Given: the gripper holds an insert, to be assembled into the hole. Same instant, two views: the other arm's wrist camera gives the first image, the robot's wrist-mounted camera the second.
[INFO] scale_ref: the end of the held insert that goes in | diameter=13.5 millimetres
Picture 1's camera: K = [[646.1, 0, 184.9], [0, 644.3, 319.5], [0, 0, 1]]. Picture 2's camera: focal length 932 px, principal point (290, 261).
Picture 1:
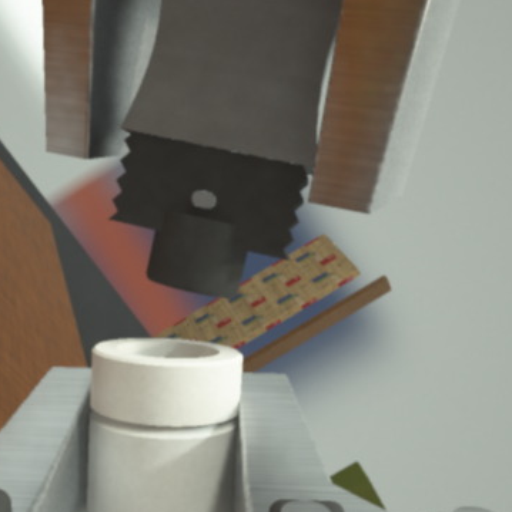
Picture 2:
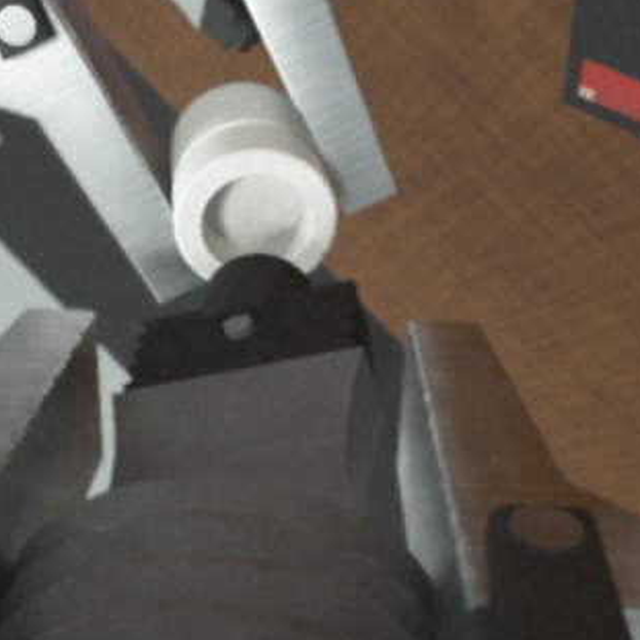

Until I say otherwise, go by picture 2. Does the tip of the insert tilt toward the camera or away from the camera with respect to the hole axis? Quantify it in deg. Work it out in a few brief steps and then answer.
If it were straight, the insert would be seen about 34° from end-on
It's seen about 36° from end-on
Its rear end leans 36 - 34 = 2° away from the camera, so its tip points toward the camera
Answer: toward, 2°
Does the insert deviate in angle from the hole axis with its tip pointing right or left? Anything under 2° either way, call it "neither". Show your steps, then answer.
Tip at (260, 297)
30 mm back along its center line: (239, 484)
If it were straight, that would be at (292, 473)
The difference has a component of 53.6 px left
At about 10.59 px/mm, that's 53.6 / 10.59 = 5.1 mm
Its rear end leans asin(5.1 / 30) = 10° that way, so its tip points right
Answer: right
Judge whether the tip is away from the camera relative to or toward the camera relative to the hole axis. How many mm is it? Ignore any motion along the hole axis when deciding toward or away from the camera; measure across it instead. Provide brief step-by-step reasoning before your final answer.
Picture 2: tip at (260, 297), hole at (257, 225)
Picture 1: tip at (191, 287), hole at (167, 349)
Let g be the gap along the axis, d the offset away from picture 2's camera, and s the offset to the right in picture 2
s ≈ -1.2 mm
In picture 2 it looks 8.7 mm out along the axis: 0.5 g + 0.87 d + 0.01 s = 8.7
In picture 1 it looks 9.0 mm out along the axis: 0.99 g + 0.15 d + 0.05 s = 9.0
Solving: g = 8.4 mm, d = 5.2 mm
Answer: away, 5.2 mm
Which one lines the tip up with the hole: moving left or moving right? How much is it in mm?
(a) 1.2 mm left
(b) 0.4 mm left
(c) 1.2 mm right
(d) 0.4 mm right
c
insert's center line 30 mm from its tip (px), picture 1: (238, 74)
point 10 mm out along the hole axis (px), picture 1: (171, 277)
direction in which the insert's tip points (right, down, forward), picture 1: [-0.22, 0.96, 0.15]
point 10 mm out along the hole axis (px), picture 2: (265, 266)
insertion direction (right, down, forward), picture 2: [-0.13, -0.52, 0.84]
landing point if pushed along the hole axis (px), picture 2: (254, 261)
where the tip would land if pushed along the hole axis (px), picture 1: (187, 345)
